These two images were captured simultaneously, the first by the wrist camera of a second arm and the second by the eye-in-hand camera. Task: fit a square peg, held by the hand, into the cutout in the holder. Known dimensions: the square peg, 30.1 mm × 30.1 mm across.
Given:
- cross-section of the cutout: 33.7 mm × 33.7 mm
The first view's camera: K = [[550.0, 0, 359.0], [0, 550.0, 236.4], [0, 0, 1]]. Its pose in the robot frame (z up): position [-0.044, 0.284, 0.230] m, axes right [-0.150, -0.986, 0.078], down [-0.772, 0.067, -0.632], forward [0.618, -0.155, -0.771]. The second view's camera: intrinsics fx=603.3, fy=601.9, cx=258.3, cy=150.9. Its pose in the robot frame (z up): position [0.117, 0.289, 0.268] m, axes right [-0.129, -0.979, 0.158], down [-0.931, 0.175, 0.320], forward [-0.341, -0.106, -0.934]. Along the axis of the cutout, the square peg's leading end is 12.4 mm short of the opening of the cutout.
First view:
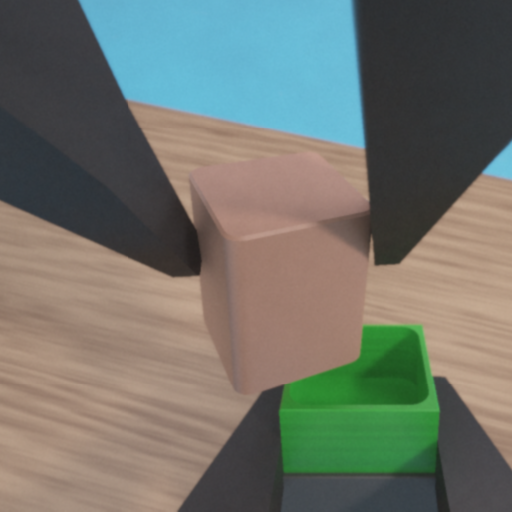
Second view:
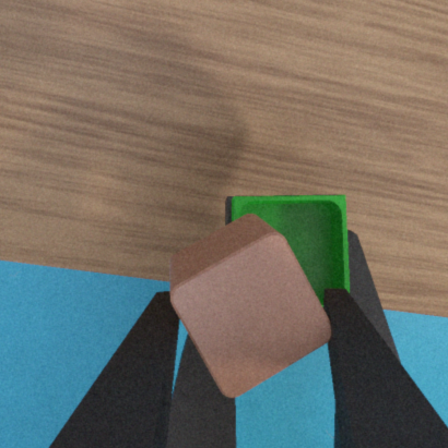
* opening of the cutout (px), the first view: (359, 361)
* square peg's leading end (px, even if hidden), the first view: (279, 335)
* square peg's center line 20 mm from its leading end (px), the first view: (279, 268)
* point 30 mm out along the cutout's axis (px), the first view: (359, 257)
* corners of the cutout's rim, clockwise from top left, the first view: (301, 326), (417, 326), (431, 405), (286, 405)
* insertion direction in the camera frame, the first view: [0.00, 0.92, 0.40]
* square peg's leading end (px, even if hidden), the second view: (234, 277)
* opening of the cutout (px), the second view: (291, 252)
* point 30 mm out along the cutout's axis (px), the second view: (306, 254)
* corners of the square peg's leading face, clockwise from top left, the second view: (167, 259), (253, 211), (298, 294), (214, 344)
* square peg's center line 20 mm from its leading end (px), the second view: (242, 294)
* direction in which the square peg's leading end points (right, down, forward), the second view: [-0.15, -0.01, 0.99]
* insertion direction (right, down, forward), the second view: [-0.08, 0.15, 0.99]
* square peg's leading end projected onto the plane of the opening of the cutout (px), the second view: (232, 275)
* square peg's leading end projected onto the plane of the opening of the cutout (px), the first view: (282, 377)
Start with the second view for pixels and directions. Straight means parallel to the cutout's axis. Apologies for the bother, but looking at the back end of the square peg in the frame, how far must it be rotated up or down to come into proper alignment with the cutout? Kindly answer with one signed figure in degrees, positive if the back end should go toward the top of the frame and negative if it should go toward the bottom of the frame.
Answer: +9°
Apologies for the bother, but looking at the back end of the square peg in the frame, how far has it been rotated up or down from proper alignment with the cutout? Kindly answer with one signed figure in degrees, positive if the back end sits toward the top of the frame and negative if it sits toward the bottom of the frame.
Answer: -9°
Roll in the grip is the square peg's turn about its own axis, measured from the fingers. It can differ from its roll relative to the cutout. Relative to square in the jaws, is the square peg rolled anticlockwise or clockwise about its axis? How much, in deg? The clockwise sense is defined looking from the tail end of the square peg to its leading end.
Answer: 28° anticlockwise
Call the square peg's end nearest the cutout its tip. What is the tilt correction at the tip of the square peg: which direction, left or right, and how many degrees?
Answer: Right, 4°
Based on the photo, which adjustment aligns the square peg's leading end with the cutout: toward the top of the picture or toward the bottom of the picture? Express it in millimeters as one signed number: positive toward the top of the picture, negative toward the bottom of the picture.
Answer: 7.1
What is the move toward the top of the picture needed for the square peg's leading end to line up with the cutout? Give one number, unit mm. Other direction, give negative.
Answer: 7.1
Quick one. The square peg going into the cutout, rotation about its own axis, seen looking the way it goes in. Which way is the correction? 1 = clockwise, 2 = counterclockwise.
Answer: 1
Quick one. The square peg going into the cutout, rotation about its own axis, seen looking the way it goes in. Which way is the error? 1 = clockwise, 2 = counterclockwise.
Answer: 2
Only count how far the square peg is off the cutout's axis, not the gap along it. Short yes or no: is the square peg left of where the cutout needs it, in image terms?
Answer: Yes
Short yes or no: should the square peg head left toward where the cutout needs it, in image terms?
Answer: No
